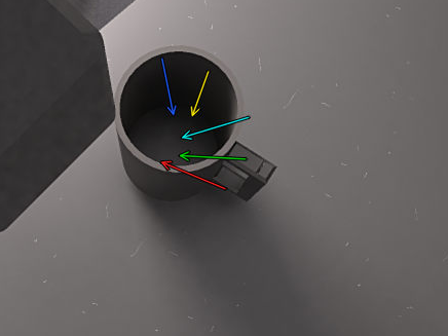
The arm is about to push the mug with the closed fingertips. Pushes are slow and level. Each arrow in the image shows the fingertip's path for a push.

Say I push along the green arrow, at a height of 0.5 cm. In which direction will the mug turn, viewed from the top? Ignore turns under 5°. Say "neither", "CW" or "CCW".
neither
